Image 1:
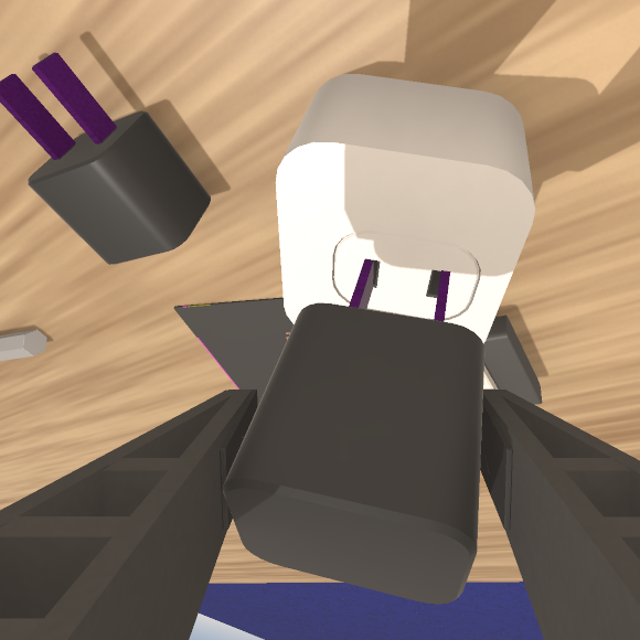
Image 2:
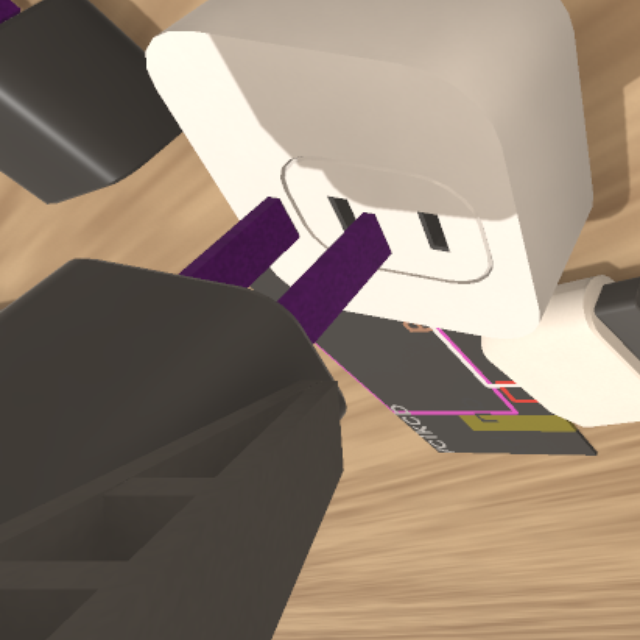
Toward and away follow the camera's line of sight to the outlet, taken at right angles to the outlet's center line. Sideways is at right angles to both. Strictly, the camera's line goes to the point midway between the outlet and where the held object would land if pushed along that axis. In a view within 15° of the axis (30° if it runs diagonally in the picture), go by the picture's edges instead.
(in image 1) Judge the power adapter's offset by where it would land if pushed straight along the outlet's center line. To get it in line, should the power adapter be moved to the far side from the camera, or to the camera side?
To the far side from the camera, 9.3 mm.
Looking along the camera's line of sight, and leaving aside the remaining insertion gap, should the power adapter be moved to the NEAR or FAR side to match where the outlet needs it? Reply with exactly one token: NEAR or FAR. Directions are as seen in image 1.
FAR
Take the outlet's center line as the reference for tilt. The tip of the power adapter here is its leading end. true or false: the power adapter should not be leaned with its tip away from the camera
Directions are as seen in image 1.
true
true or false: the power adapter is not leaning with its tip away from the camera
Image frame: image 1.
false
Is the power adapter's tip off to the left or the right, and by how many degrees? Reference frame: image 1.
The right, 3°
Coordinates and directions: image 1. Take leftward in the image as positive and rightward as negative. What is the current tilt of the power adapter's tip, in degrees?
-3°
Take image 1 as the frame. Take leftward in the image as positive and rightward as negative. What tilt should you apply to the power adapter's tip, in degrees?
3°
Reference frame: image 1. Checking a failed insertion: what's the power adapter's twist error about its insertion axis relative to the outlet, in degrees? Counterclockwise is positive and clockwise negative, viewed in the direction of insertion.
5°
